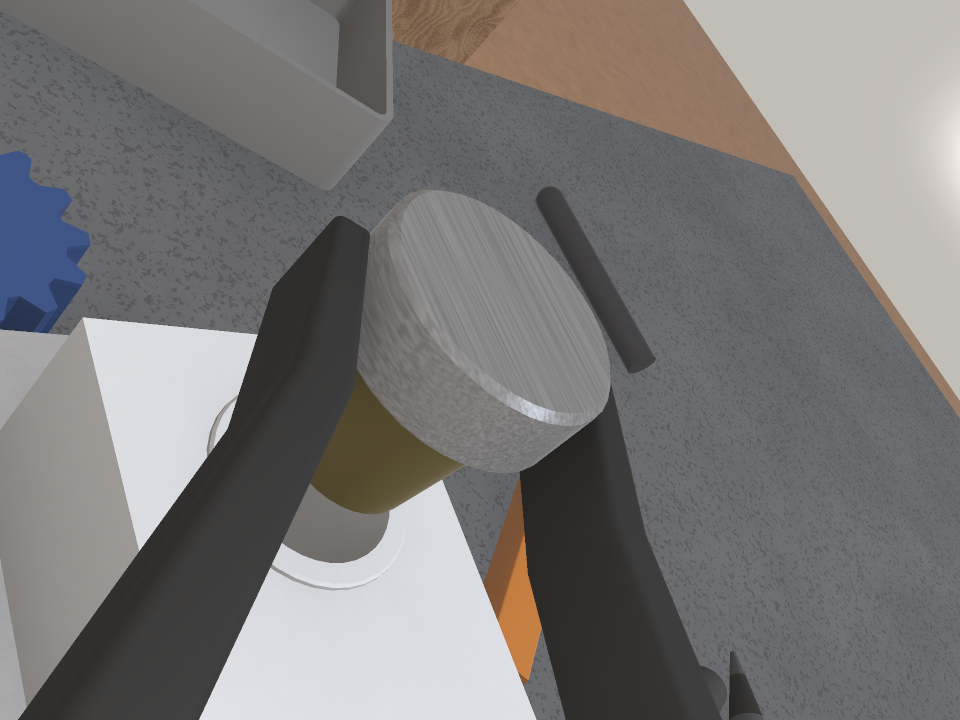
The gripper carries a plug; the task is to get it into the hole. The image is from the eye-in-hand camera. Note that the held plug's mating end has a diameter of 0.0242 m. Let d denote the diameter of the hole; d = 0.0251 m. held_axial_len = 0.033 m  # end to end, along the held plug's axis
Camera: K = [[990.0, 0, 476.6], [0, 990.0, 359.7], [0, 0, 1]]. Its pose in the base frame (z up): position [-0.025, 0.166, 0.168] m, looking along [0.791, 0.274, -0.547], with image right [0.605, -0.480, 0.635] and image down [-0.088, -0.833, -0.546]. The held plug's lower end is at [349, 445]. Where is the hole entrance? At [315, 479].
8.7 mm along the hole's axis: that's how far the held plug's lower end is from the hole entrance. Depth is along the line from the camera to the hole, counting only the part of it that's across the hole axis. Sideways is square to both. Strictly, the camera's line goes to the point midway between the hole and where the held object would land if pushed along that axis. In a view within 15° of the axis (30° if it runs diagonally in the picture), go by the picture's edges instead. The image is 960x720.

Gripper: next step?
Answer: It's lined up and straight, so guide it straight in.

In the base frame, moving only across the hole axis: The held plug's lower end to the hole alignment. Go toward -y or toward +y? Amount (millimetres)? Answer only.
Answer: 0.4 mm -y

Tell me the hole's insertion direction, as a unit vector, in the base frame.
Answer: [0.00, 0.00, -1.00]

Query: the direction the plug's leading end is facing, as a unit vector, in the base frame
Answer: [-0.02, -0.02, -1.00]

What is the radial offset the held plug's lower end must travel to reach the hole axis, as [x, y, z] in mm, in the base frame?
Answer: [0.1, -0.4, 0.0]

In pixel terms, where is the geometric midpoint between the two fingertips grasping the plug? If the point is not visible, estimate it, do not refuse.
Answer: [449, 339]

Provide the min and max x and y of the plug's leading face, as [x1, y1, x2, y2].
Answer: [282, 380, 411, 513]

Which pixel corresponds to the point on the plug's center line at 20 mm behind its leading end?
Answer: [441, 361]

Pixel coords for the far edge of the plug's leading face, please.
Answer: [385, 413]

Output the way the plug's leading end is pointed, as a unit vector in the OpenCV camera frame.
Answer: [-0.64, 0.56, 0.53]

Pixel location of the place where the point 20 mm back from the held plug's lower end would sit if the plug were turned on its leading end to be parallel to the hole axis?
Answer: [441, 363]

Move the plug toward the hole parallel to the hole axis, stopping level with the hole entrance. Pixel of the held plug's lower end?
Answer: [313, 476]
